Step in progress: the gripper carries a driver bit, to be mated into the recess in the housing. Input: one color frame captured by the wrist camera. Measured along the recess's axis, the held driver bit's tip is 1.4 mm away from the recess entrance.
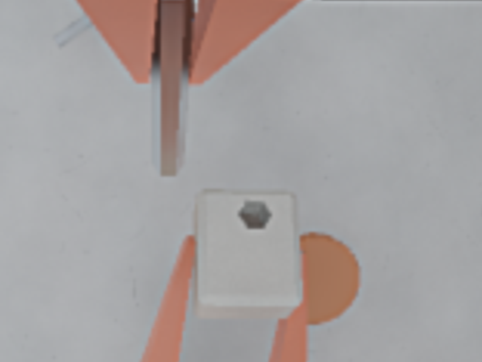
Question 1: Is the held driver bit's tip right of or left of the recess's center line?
Left
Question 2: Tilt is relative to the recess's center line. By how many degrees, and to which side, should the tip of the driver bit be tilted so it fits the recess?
2° to the left
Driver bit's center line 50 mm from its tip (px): (170, 55)
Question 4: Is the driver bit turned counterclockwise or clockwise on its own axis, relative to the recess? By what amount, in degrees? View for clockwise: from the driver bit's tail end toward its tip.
0°
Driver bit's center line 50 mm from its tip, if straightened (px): (180, 55)
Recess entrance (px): (255, 214)
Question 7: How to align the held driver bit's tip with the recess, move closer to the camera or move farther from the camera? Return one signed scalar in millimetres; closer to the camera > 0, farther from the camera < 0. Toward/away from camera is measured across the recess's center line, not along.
+6
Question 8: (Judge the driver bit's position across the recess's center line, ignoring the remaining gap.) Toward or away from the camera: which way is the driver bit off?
Away from the camera
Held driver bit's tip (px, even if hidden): (167, 164)
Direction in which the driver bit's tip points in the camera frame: [0.06, 0.41, 0.91]
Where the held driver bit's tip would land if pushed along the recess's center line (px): (167, 167)
